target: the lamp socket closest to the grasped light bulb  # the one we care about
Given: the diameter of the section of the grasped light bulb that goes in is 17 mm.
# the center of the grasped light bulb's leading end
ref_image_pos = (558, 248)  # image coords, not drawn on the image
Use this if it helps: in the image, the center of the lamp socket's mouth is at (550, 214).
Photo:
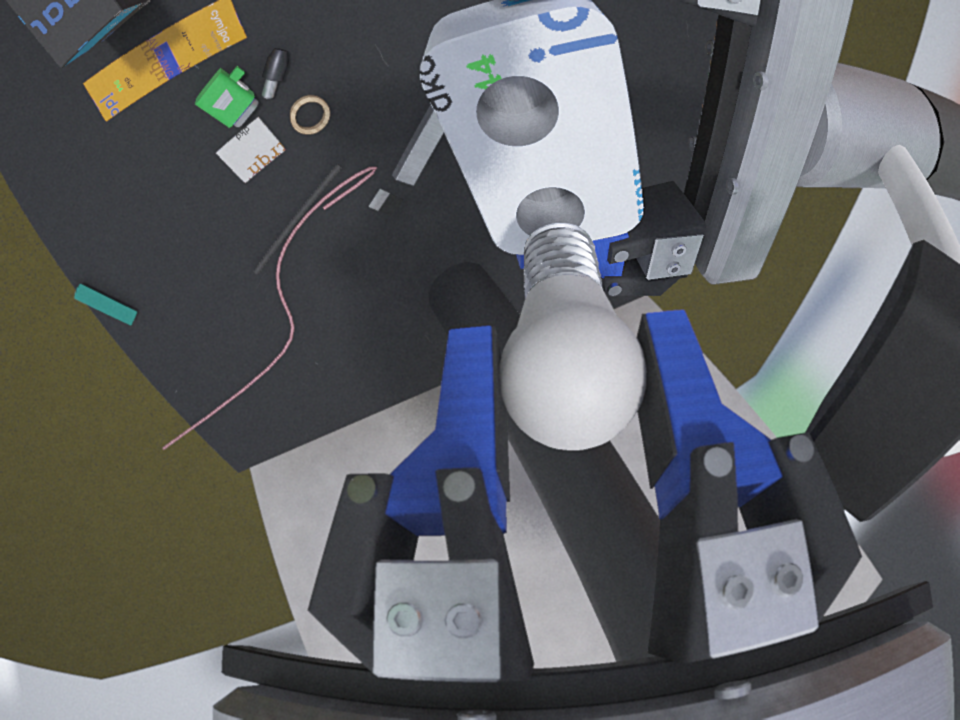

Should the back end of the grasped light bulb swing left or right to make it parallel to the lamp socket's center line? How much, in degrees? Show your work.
Leading end at (558, 248)
30 mm back along its center line: (570, 354)
If it were straight, that would be at (574, 356)
The difference has a component of 3.3 px left
At about 5.14 px/mm, that's 3.3 / 5.14 = 0.6 mm
Its back end leans asin(0.6 / 30) = 1° that way, so its leading end points right
=> 1° right
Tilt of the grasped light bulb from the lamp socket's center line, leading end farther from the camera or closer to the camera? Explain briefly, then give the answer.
If it were straight, the grasped light bulb would be seen about 44° from end-on
It's seen about 43° from end-on
Its back end leans 44 - 43 = 1° closer to the camera, so its leading end points farther from the camera
=> Farther
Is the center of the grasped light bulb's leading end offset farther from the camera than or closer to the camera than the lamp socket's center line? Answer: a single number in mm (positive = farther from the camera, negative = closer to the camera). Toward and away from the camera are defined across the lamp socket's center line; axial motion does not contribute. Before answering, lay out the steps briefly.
Leading end at (558, 248), lamp socket at (550, 214)
Gap along the axis ≈ 15.0 mm
Pushed straight in, it lands at (552, 208)
Its miss has a component of 6.0 px closer to the camera
Scale that way ≈ 2.97 px/mm
Offset = 6.0 / 2.97 = 2.0 mm
=> -2.0
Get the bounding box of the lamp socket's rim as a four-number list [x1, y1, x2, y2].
[516, 187, 584, 239]
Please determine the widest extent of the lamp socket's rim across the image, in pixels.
69
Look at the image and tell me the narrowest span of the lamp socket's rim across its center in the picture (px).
52
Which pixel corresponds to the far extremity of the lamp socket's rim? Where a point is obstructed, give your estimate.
(554, 239)
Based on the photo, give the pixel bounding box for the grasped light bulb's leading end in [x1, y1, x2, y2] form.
[526, 223, 591, 271]
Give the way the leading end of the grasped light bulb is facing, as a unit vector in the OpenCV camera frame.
[0.03, -0.83, 0.56]
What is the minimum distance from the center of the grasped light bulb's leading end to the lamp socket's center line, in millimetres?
2.1
